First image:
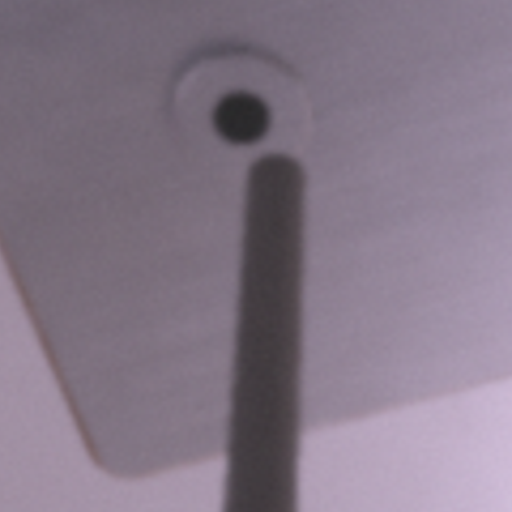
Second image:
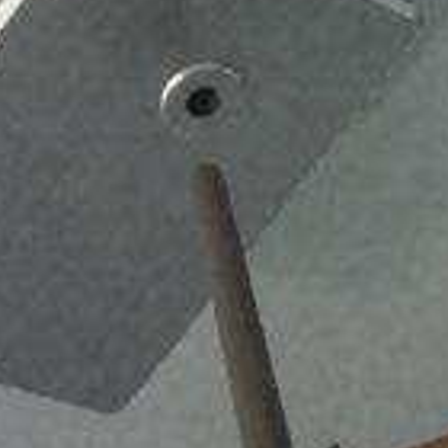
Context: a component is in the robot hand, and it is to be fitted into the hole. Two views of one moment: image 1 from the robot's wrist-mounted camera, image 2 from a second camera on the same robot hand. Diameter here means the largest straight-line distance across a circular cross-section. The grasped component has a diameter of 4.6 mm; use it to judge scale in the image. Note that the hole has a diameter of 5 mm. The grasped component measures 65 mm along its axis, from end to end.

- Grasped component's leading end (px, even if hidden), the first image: (276, 173)
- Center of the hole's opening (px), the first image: (241, 118)
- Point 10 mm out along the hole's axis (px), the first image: (234, 169)
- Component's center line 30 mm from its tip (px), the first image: (263, 446)
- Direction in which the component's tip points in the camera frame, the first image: [0.08, -0.47, 0.88]
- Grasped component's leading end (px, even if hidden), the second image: (205, 176)
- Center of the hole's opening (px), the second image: (203, 102)
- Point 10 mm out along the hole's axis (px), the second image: (222, 151)
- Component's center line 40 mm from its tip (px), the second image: (260, 416)
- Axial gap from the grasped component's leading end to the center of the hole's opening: 11 mm
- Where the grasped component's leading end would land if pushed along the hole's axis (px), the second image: (184, 118)
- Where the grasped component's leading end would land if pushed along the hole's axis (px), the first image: (281, 115)
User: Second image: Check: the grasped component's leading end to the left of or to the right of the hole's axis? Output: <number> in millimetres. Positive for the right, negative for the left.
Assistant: -3
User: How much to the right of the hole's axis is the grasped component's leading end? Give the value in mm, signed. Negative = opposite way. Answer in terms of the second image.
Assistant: -3
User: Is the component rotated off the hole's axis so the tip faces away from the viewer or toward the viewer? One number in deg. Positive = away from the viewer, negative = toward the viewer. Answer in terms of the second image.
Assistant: 9
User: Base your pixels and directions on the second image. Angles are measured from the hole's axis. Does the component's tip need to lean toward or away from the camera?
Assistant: It needs to lean toward the camera.
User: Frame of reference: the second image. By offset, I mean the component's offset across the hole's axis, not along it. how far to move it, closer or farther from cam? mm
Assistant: closer, 1 mm
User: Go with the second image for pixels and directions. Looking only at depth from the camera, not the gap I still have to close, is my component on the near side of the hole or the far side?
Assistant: It's on the far side.
